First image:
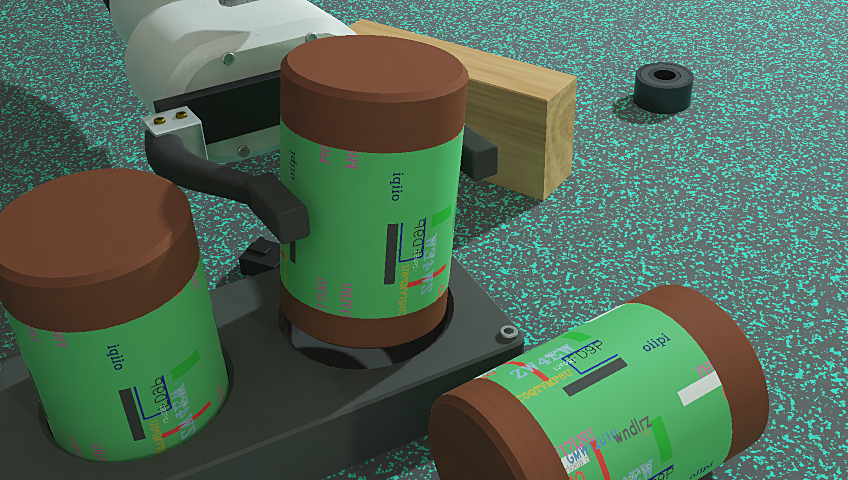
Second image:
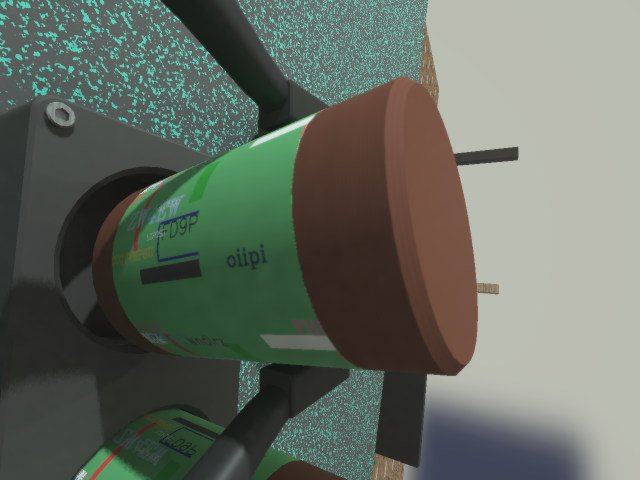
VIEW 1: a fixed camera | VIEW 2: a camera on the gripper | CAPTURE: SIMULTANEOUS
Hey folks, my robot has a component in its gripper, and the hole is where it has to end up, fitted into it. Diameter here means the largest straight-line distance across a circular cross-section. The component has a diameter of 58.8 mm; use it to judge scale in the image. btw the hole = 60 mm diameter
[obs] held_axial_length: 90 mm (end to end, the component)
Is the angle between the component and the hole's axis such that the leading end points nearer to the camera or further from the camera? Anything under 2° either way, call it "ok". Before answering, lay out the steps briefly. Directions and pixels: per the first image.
If it were straight, the component would be seen about 50° from end-on
It's seen about 57° from end-on
Its tail end leans 57 - 50 = 7° further from the camera, so its leading end points nearer to the camera
Answer: nearer
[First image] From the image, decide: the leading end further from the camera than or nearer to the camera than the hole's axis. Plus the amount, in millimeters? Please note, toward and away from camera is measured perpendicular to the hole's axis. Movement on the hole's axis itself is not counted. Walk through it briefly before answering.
The first image: leading end at (363, 304), hole at (366, 307)
The second image: leading end at (183, 266), hole at (163, 259)
Let g be the gap along the axis, d the offset away from the first image's camera, and s the offset to the right in the first image
s ≈ -0.8 mm
In the first image it looks 1.3 mm out along the axis: 0.76 g + 0.65 d = 1.3
In the second image it looks 6.6 mm out along the axis: 0.57 g - 0.78 d + 0.25 s = 6.6
Solving: g = 5.6 mm, d = -4.6 mm
Answer: 4.6 mm nearer
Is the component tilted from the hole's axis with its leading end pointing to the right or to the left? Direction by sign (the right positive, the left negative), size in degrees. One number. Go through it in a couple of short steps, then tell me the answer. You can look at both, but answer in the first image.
Leading end at (363, 304)
50 mm back along its center line: (369, 177)
If it were straight, that would be at (351, 187)
The difference has a component of 19.0 px to the right
At about 3.05 px/mm, that's 19.0 / 3.05 = 6.2 mm
Its tail end leans asin(6.2 / 50) = 7° that way, so its leading end points to the left
Answer: -7
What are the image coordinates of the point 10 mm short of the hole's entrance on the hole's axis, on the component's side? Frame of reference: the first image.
(364, 286)
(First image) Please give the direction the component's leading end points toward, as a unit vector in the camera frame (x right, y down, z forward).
[-0.08, 0.87, 0.48]
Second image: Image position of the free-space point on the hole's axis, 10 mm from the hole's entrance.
(182, 260)
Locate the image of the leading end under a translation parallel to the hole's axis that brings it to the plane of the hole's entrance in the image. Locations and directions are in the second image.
(173, 266)
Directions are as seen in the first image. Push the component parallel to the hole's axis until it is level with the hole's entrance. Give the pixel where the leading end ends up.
(364, 316)
